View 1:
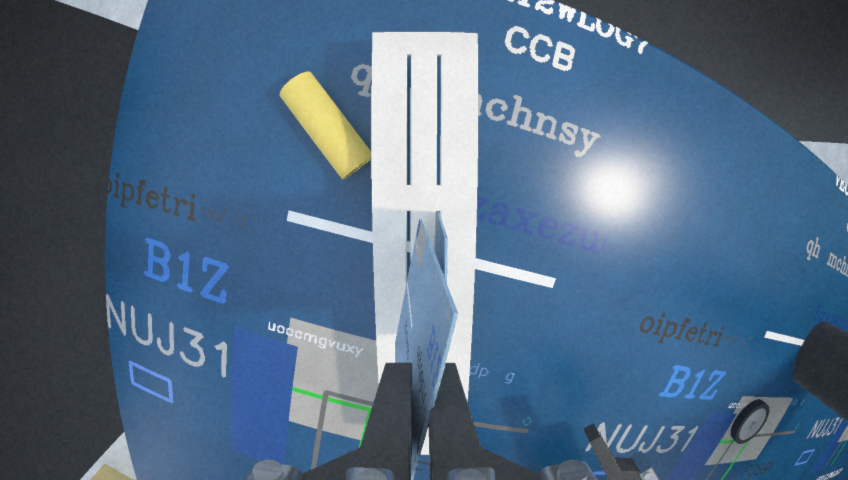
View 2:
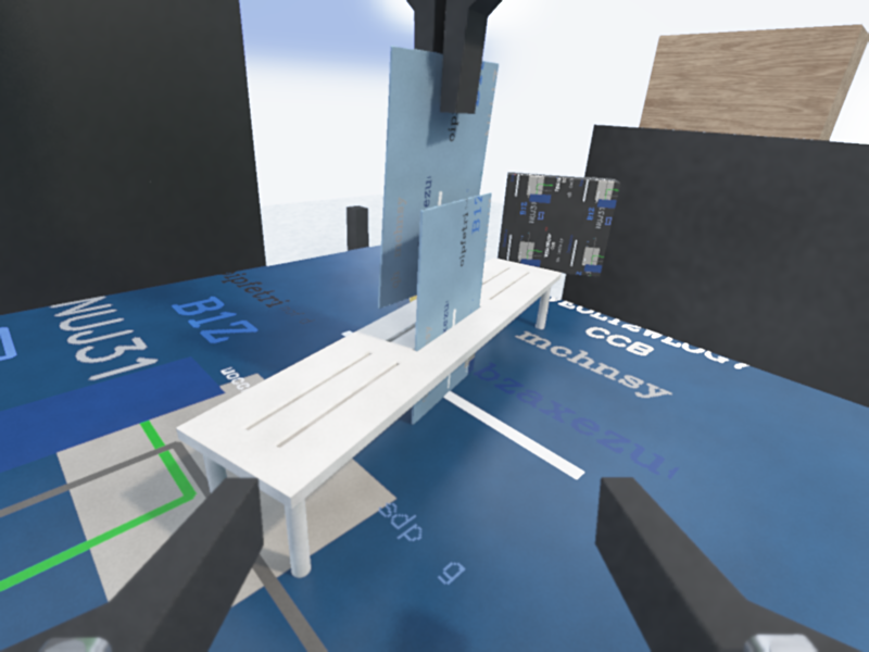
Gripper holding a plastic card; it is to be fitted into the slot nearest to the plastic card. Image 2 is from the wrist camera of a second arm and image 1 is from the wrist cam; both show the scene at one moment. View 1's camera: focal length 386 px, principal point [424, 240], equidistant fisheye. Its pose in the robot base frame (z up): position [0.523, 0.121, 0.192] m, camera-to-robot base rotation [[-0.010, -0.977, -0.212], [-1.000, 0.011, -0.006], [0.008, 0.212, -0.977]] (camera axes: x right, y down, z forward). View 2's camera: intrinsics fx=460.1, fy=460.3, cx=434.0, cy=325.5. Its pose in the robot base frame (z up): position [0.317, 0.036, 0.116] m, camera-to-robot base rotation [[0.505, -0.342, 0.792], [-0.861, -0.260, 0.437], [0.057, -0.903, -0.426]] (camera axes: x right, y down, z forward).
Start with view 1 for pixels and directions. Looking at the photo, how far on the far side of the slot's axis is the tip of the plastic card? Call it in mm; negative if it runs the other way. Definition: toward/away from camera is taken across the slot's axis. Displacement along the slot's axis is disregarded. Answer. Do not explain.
0.2
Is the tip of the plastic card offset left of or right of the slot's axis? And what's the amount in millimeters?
0.2 mm left
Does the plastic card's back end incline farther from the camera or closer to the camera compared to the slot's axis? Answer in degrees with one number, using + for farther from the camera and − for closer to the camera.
1.1
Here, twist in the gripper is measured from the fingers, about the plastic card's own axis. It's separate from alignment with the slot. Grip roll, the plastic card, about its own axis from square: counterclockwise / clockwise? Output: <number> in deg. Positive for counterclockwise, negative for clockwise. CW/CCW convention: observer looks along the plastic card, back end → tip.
-11.0
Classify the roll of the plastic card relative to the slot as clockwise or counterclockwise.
Clockwise
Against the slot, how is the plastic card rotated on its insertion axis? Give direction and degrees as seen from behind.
Clockwise 11.0°
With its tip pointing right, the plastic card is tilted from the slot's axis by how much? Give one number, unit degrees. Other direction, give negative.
-4.1
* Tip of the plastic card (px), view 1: [407, 284]
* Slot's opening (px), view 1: [408, 274]
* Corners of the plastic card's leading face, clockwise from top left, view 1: [418, 221], [420, 222], [397, 340], [395, 340]
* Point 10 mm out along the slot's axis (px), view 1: [408, 282]
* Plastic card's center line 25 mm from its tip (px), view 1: [410, 310]
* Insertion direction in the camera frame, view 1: [-0.01, -0.21, 0.98]
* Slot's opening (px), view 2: [426, 318]
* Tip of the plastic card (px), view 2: [426, 291]
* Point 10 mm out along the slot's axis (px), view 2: [427, 296]
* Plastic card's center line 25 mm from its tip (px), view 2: [432, 233]
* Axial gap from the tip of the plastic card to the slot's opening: 12.3 mm
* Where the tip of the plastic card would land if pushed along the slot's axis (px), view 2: [425, 318]
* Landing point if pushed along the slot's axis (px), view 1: [408, 275]
